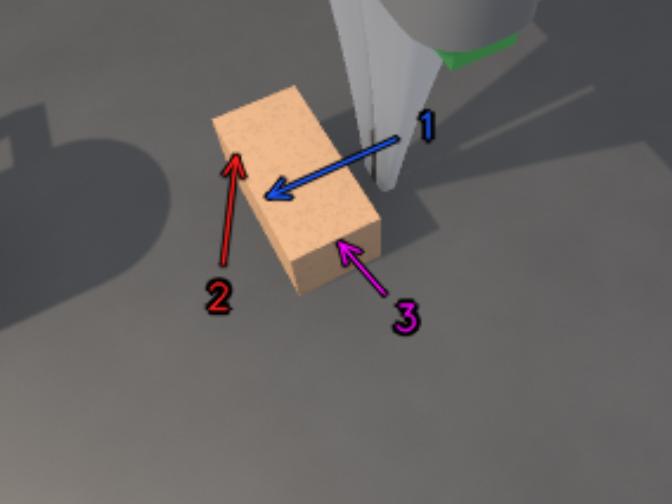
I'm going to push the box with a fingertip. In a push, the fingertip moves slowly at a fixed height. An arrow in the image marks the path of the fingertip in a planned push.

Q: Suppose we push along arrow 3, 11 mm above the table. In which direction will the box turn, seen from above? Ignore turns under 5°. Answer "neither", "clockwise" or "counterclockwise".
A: neither
